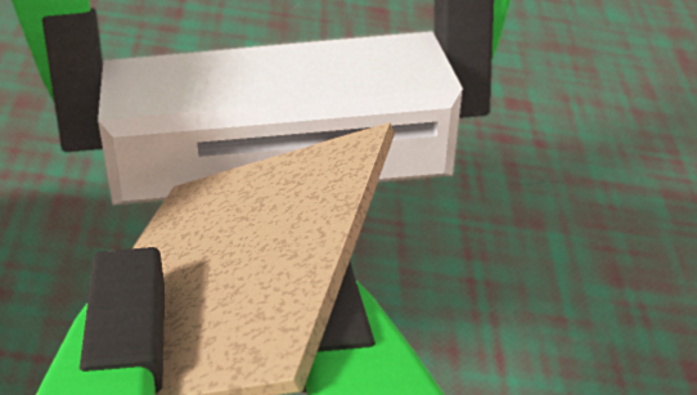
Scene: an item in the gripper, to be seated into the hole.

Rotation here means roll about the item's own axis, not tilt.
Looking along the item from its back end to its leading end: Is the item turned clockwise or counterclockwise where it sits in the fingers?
counterclockwise
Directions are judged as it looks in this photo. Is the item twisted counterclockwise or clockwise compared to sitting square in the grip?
counterclockwise
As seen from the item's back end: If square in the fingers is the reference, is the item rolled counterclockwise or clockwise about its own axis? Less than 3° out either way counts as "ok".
counterclockwise
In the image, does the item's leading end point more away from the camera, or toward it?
away
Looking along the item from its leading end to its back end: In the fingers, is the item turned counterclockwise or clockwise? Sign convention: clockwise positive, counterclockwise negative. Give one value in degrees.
24
